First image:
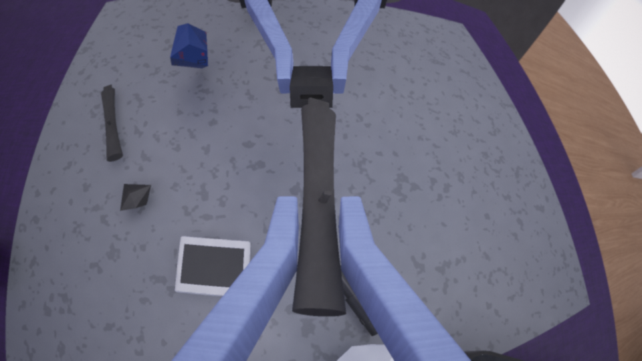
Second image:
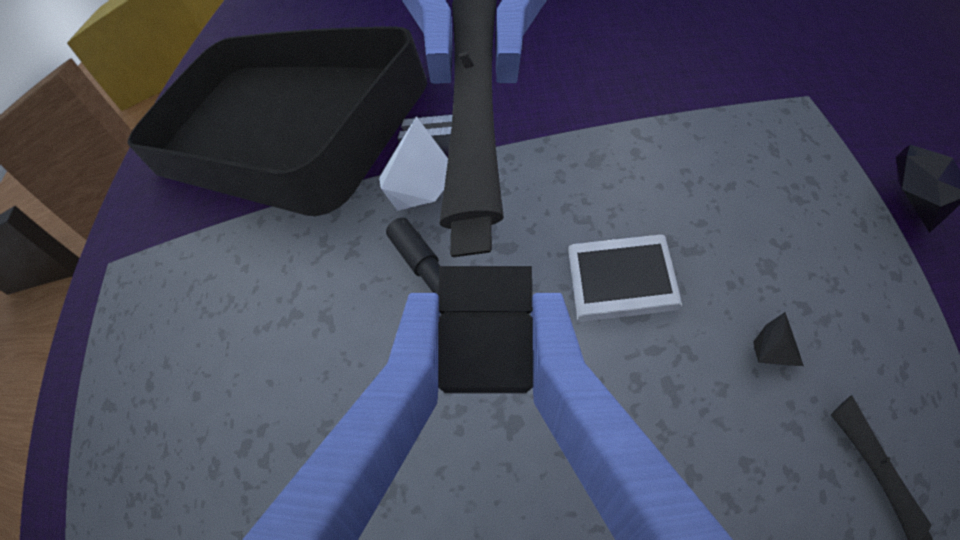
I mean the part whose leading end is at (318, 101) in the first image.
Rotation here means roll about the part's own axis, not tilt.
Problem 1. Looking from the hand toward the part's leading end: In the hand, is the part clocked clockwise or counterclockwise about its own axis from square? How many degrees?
19° clockwise
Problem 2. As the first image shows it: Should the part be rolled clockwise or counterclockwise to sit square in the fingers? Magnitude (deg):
19° counterclockwise
